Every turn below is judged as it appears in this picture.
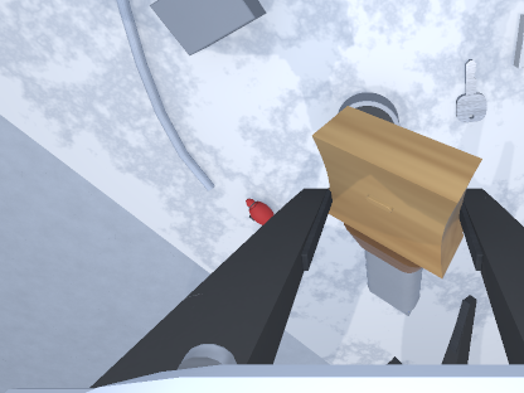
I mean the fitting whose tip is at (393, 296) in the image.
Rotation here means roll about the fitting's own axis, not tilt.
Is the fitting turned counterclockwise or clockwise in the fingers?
clockwise
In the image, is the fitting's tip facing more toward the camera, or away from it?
away
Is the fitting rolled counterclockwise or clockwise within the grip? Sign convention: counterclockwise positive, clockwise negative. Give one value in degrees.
-31
